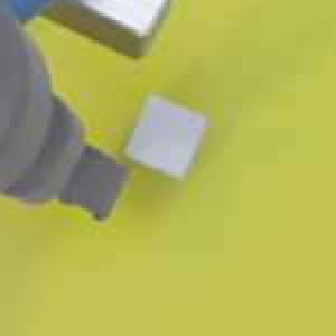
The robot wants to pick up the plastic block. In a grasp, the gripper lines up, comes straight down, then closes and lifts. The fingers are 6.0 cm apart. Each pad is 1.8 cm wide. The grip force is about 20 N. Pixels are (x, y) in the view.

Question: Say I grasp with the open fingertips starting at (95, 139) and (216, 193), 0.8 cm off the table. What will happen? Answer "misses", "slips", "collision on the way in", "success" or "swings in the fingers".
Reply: success
